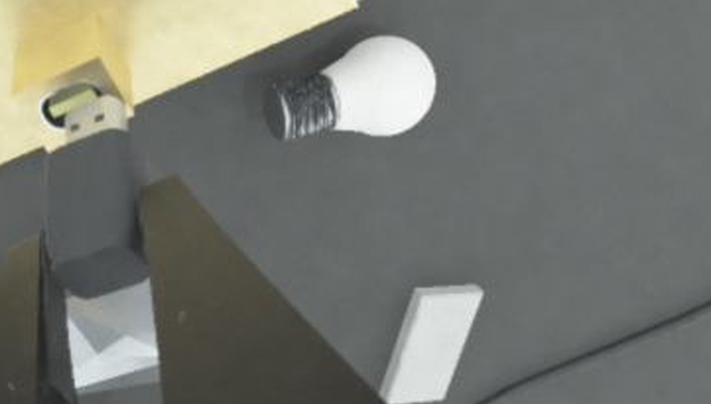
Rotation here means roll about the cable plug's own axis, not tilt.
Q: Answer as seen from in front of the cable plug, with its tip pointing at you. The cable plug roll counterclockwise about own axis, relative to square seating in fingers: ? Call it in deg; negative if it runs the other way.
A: -1
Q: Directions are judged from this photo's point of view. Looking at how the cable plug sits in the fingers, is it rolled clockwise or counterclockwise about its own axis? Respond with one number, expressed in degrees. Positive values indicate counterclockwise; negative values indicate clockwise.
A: +1
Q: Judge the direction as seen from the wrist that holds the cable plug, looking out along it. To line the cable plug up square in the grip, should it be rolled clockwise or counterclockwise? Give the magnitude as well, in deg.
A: 1 deg clockwise
